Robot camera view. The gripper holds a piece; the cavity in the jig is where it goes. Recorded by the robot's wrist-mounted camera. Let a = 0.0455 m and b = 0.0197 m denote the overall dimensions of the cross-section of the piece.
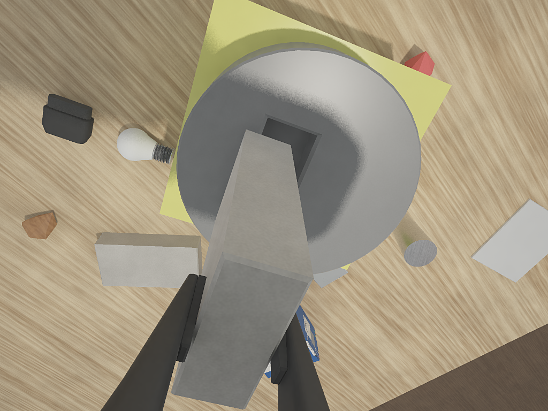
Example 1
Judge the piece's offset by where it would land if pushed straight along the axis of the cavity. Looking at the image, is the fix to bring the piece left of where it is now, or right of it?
The fix is to bring it right.
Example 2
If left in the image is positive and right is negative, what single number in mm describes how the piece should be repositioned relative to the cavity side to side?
-9.9 mm
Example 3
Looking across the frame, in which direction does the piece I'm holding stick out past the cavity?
To the left.
